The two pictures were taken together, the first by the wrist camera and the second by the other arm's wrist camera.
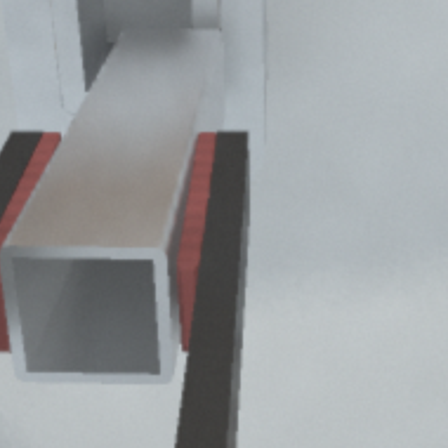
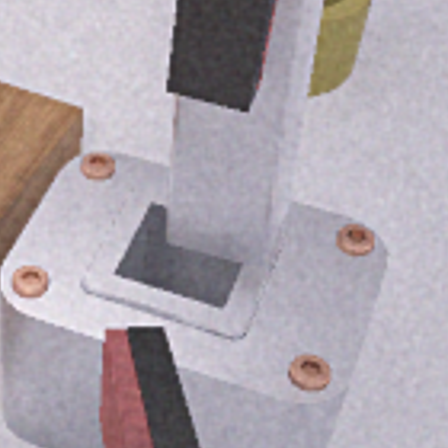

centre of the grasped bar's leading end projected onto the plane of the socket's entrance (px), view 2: [224, 237]
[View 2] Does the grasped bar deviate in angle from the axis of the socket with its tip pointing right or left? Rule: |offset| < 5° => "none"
none
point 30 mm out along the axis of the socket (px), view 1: [102, 135]
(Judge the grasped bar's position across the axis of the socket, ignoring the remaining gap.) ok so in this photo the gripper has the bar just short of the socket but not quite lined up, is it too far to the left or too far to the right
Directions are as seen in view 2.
too far to the right
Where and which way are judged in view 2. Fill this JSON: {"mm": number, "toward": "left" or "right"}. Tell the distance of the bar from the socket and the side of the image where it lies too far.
{"mm": 5.3, "toward": "right"}
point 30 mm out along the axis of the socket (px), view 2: [210, 95]
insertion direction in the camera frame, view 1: [0.00, -0.43, 0.90]
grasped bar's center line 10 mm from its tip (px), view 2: [233, 172]
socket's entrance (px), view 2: [185, 253]
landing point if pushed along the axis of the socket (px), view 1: [176, 67]
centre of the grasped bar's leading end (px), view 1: [173, 76]
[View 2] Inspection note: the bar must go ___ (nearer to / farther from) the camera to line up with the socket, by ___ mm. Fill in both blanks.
Nearer to, 4.8 mm
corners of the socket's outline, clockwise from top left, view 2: [151, 202], [256, 233], [223, 309], [113, 274]
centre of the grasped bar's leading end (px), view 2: [228, 221]
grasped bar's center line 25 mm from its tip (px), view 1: [147, 151]
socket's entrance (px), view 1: [136, 40]
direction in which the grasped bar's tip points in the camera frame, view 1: [0.03, -0.39, 0.92]
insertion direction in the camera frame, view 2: [0.02, 0.67, 0.74]
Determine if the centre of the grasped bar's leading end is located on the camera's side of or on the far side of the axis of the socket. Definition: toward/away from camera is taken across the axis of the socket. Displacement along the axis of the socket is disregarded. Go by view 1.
far side
